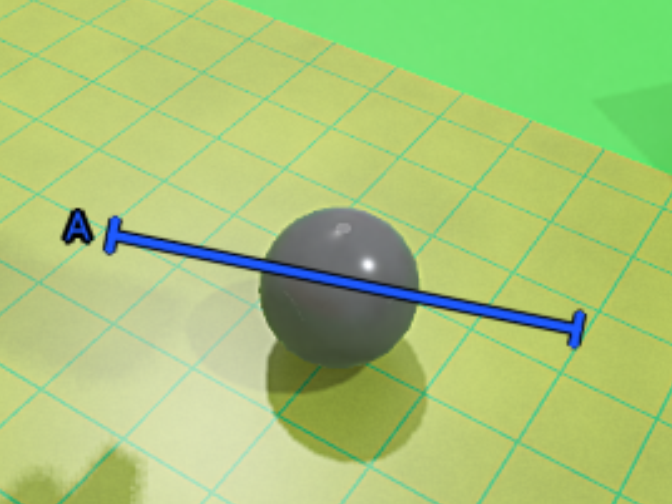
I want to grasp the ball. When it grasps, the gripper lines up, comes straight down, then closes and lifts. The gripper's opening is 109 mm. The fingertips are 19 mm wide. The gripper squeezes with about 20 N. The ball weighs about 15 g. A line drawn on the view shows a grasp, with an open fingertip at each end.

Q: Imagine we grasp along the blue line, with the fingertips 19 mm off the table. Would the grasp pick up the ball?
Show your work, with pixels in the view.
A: Open fingertips: [112, 235] and [576, 329]
Way in: clear.
The fingers overlap it by 18 mm from their tips.
Width at the pads: 36 mm
Once gripped, the pads press on it head-on.
Weight: about 15 g
Center of mass: [339, 287], 2 mm horizontally from the middle of where it's gripped
The pads can hold that.
Answer: Yes.
